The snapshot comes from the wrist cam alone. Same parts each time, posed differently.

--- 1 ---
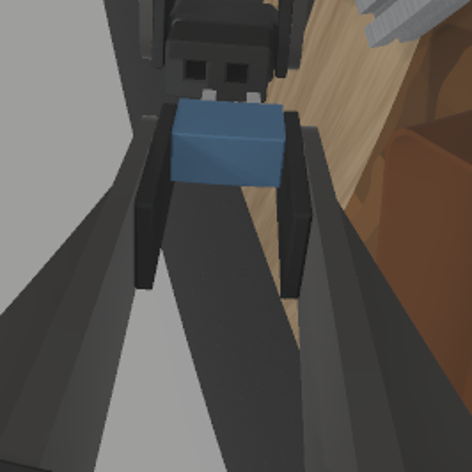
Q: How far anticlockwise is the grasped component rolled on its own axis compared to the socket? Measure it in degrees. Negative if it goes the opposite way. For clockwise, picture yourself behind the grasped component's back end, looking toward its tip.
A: 0
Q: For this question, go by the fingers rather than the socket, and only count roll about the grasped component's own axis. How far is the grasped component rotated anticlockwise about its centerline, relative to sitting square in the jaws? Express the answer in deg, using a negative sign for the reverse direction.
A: 0
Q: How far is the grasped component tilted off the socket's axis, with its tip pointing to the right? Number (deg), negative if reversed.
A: -2
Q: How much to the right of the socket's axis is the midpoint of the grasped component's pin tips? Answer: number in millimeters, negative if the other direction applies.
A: 4
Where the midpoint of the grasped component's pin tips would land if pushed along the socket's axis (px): (233, 83)

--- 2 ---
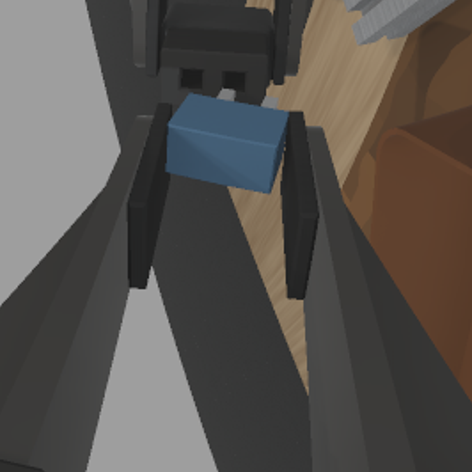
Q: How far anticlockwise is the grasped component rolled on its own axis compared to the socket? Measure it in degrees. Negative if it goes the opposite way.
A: -2
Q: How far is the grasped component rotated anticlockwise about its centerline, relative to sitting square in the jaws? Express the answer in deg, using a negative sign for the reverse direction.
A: -2
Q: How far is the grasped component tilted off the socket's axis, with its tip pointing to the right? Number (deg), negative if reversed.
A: 12
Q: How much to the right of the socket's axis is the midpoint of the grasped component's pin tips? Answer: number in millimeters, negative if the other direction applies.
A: 7
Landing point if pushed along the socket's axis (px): (249, 92)

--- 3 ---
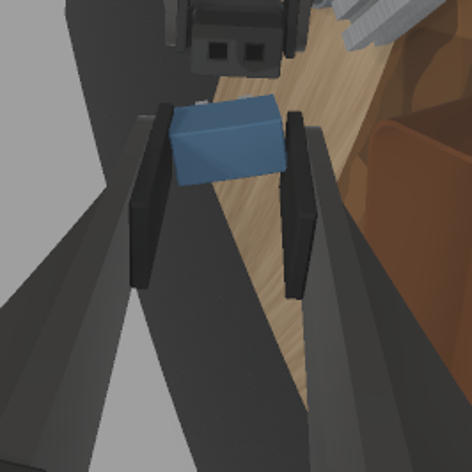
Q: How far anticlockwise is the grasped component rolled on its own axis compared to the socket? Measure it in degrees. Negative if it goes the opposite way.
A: 11
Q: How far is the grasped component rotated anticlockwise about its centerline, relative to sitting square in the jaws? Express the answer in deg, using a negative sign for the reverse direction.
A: 11
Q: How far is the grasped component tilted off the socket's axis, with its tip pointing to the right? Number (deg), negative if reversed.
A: -3
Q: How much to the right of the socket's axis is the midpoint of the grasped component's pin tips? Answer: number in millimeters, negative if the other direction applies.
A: -3
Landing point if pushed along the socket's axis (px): (225, 58)

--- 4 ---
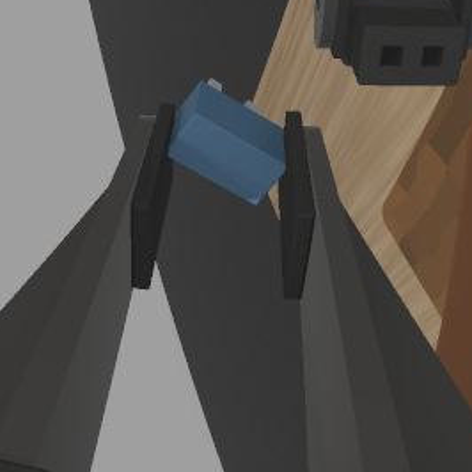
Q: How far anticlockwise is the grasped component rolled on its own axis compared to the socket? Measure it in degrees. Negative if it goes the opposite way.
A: -30
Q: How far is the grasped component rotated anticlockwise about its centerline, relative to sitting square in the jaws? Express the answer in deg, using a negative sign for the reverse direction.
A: -30
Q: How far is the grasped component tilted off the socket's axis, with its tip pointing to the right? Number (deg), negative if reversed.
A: 0
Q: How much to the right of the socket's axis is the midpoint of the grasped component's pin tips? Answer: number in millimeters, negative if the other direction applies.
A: -34
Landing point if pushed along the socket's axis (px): (231, 93)

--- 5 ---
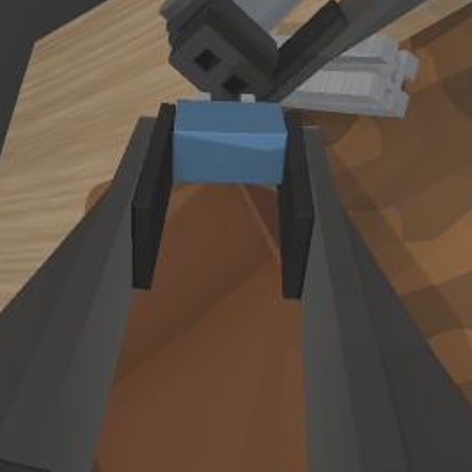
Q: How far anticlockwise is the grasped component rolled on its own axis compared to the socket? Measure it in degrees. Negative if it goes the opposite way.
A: 41
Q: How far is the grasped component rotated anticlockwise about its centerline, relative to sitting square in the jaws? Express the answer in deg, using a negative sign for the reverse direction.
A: 0
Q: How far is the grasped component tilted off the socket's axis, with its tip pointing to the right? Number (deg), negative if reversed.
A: -3
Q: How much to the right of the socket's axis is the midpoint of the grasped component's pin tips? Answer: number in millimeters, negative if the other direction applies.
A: 1
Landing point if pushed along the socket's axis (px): (228, 67)

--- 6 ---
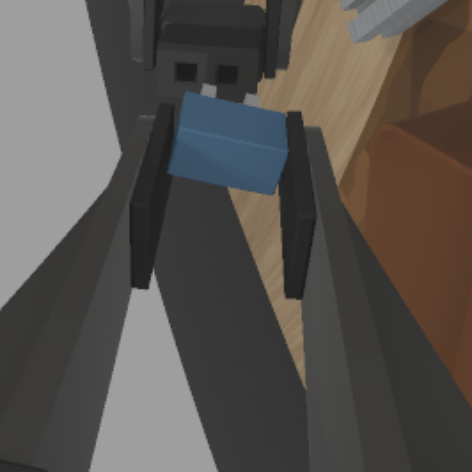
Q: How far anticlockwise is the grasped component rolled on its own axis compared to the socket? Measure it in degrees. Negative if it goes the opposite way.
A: -11
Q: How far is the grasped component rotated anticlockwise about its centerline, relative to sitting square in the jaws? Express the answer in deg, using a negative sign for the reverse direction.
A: -11
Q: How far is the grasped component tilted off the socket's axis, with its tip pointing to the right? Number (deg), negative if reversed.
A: -1
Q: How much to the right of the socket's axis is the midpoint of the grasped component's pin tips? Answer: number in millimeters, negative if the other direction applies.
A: 5
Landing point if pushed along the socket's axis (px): (231, 76)

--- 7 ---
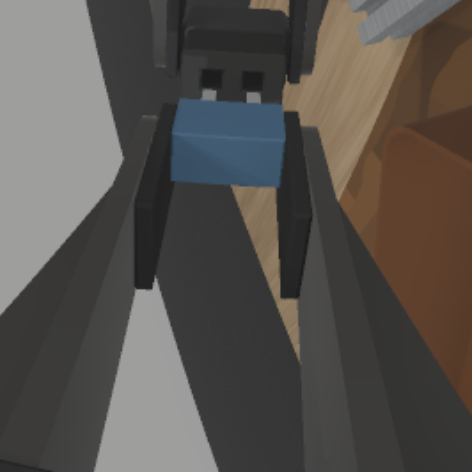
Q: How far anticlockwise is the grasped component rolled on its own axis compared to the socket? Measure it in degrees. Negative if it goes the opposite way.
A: 0
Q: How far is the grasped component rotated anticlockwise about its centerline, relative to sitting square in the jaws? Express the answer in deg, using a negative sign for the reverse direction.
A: 0
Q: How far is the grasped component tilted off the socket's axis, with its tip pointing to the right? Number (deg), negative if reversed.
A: 0
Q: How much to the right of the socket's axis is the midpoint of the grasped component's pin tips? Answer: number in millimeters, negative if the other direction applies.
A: 0
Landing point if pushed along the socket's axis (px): (232, 81)

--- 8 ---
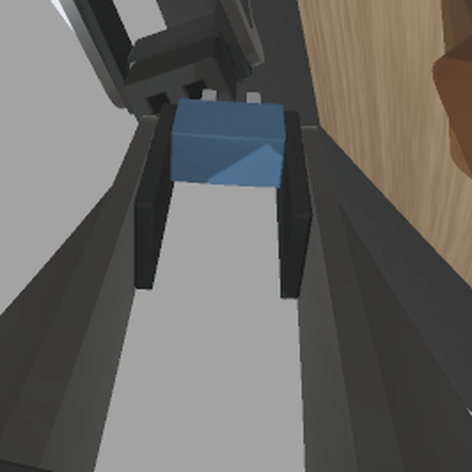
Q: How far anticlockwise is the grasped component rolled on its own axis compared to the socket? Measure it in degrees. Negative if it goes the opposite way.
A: -25
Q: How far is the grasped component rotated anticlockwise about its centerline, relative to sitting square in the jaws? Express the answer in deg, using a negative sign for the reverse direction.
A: 0
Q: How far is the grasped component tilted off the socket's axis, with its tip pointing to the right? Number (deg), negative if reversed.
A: 0
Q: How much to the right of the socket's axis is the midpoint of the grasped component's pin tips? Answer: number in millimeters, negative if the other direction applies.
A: 10
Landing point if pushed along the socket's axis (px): (232, 81)
